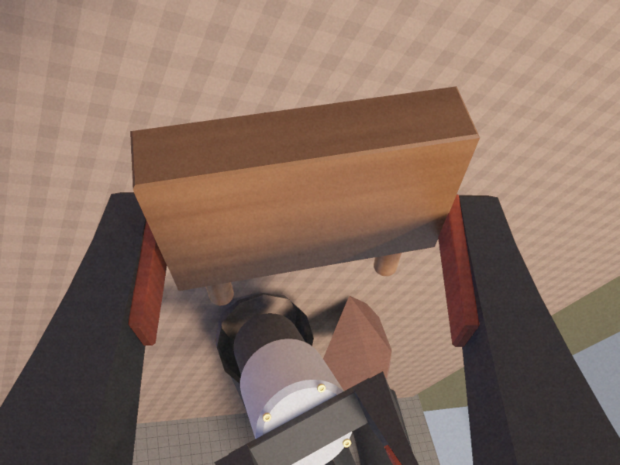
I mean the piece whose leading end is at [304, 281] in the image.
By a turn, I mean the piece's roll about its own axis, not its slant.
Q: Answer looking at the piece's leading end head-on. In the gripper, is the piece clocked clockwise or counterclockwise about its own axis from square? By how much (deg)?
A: 11.3° clockwise
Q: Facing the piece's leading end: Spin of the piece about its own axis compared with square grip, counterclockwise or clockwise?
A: Clockwise
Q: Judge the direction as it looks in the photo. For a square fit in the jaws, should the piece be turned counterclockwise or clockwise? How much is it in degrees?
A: 11.3° clockwise
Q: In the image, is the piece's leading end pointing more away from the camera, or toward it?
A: Away
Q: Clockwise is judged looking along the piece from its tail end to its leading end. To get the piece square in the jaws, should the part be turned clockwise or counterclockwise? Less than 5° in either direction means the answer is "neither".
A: Clockwise
